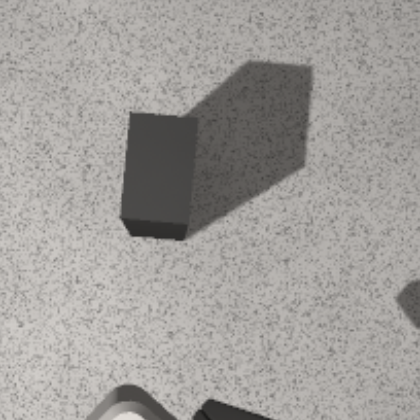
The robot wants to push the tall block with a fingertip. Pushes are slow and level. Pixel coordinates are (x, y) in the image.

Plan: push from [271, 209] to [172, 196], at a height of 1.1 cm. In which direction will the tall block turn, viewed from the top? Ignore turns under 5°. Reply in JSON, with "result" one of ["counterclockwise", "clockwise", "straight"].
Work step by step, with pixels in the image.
In the image, it goes mostly left.
The center of mass is at [160, 184]. Projected to the push's height, it's at [161, 195].
The push's line passes through the center of mass.
Pushing left, through the center of mass, slides it with almost no turn.
Answer: {"result": "straight"}
